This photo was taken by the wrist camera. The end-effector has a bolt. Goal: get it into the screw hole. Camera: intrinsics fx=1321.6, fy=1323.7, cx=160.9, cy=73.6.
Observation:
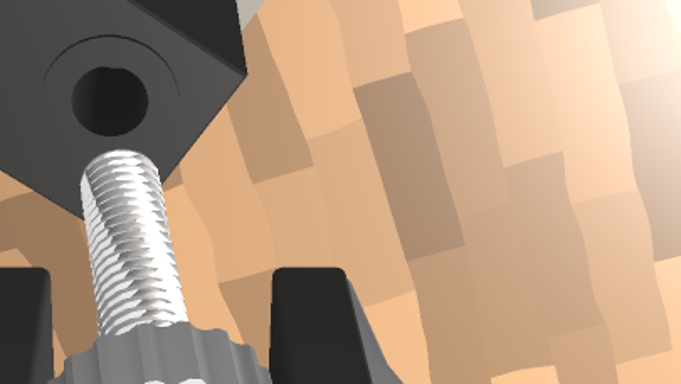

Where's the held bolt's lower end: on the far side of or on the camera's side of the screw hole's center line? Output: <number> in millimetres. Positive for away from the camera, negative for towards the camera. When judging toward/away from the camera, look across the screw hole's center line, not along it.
-1.9
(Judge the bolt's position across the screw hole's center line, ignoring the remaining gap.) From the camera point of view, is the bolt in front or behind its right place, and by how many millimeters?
In front, 1.9 mm
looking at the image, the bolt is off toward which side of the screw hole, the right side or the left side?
the right side
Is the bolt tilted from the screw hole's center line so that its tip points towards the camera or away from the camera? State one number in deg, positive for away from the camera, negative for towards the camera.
-11.0
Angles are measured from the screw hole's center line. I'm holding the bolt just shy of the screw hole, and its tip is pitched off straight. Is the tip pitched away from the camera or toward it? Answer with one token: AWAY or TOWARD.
TOWARD
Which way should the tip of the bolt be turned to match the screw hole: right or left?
Right
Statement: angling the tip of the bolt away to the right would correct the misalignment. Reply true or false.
true
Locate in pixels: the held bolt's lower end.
(119, 178)
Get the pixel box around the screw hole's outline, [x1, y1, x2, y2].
[71, 65, 148, 136]
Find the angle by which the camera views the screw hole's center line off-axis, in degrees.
24.0 degrees
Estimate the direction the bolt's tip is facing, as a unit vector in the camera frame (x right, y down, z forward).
[-0.13, -0.56, 0.82]
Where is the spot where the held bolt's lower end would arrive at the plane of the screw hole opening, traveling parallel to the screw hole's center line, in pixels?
(124, 92)
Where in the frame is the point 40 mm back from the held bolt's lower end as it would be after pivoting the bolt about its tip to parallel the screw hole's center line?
(109, 329)
